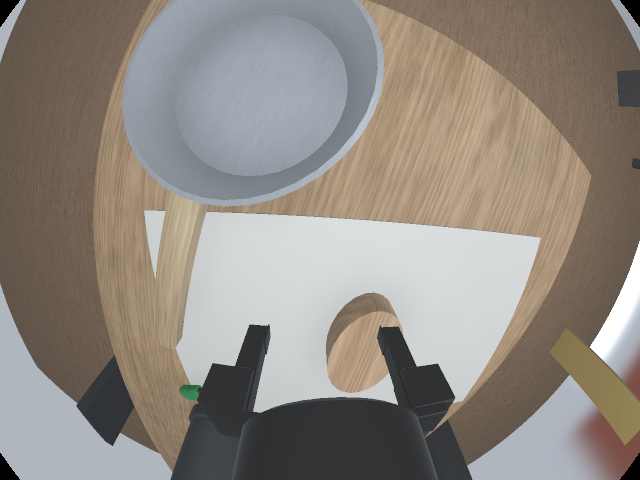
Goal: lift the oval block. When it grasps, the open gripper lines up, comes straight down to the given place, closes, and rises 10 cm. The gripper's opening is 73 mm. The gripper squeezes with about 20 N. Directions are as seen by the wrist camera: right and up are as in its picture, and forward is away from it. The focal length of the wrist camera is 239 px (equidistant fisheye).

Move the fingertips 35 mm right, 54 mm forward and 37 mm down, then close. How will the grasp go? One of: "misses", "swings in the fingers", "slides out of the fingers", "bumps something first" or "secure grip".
secure grip

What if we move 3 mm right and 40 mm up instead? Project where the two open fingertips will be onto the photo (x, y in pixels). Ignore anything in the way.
(273, 272) and (385, 274)

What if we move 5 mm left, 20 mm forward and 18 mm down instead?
(270, 341) and (365, 343)
